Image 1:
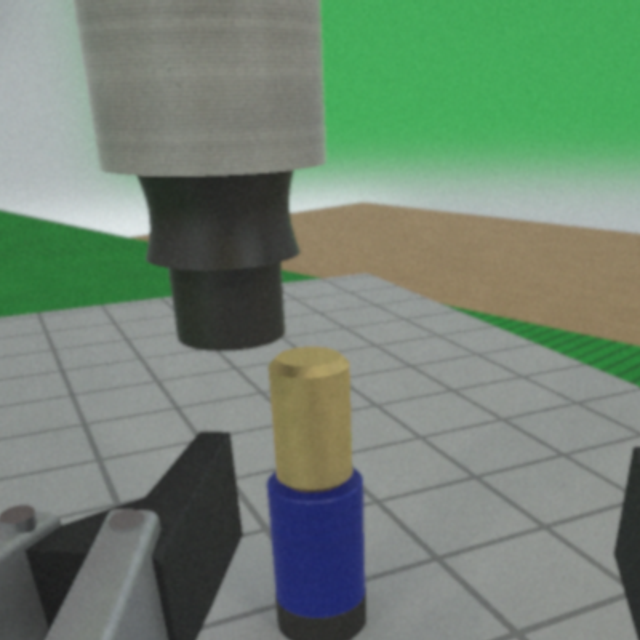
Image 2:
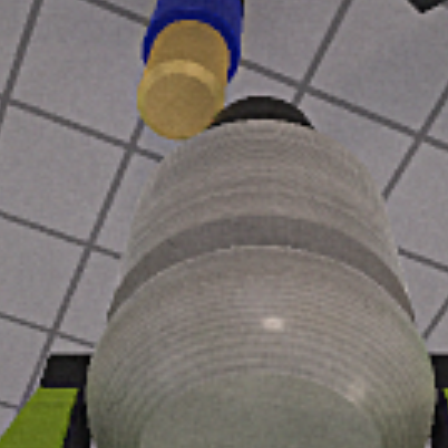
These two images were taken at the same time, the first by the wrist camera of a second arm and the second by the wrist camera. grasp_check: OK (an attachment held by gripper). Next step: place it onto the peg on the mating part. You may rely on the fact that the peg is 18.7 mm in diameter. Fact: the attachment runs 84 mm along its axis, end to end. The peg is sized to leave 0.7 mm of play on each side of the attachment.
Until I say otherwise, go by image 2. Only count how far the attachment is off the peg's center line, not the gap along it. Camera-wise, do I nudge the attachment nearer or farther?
nearer
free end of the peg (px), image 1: [308, 356]
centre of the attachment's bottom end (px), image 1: [232, 335]
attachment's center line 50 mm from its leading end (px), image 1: [206, 69]
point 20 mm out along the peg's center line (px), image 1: [303, 266]
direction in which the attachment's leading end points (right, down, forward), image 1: [0.02, 0.89, 0.45]
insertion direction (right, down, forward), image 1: [0.02, 0.89, 0.45]
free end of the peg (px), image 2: [179, 105]
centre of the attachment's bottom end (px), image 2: [260, 146]
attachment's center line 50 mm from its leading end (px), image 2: [260, 291]
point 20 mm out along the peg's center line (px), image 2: [170, 147]
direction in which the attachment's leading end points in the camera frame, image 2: [0.00, -0.47, 0.88]
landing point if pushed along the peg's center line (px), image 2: [260, 129]
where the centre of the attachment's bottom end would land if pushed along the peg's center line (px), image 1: [235, 370]
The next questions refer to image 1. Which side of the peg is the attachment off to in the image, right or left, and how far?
Left, 16.3 mm
